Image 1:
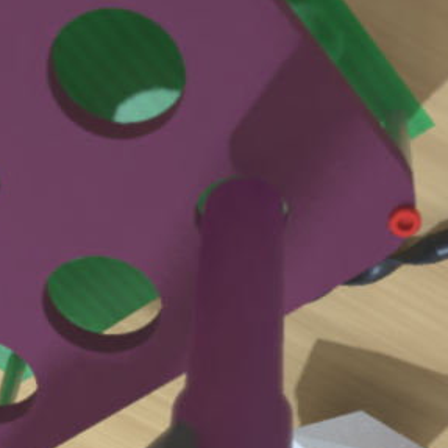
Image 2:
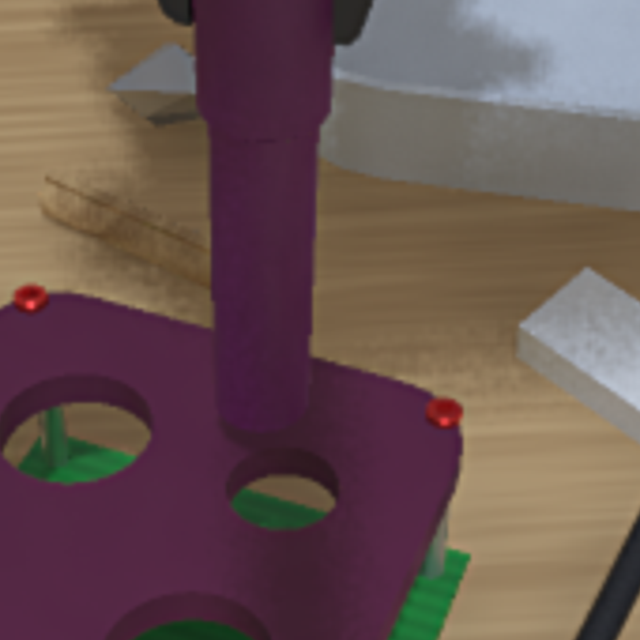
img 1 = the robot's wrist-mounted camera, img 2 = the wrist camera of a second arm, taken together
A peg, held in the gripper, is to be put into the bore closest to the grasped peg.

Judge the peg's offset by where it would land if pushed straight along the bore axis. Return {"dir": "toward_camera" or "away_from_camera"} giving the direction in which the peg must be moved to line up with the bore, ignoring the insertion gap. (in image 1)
{"dir": "away_from_camera"}
